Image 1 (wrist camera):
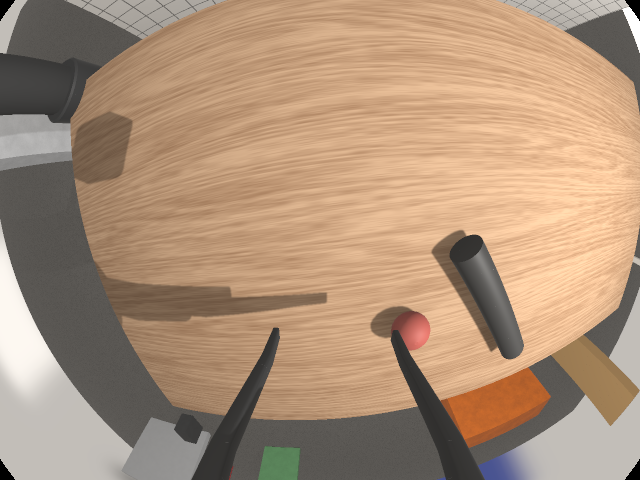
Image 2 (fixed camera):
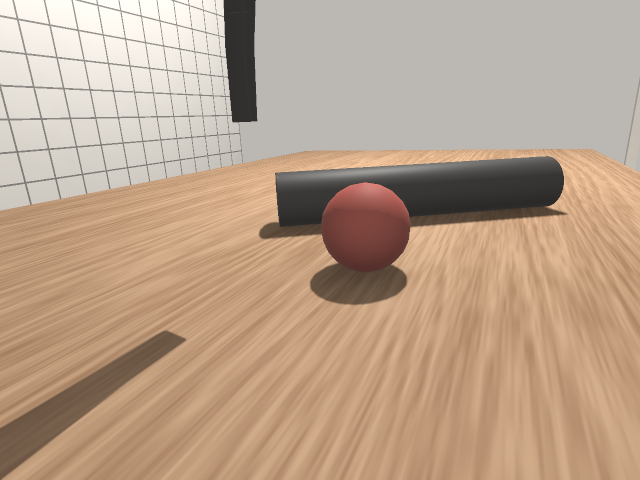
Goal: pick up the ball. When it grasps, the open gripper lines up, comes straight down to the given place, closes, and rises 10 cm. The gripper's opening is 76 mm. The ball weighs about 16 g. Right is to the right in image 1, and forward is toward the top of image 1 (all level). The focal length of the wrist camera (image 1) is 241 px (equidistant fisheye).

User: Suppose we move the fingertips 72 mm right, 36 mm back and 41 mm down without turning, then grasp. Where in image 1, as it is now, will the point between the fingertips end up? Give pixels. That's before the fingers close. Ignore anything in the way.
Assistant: (411, 334)

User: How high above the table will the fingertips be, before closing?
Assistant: 22 mm

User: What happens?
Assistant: It's held firmly, and lifts cleanly.

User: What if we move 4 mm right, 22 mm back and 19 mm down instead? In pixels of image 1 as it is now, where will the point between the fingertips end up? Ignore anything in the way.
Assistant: (339, 342)

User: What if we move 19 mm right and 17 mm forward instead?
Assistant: (367, 315)

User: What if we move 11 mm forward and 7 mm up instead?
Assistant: (337, 330)

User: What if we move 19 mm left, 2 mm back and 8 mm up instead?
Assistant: (306, 346)

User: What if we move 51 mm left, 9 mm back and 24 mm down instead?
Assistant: (269, 323)

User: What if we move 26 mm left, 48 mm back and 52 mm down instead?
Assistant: (305, 339)

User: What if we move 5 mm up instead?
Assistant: (336, 341)

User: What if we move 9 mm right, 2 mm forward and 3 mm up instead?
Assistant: (349, 336)
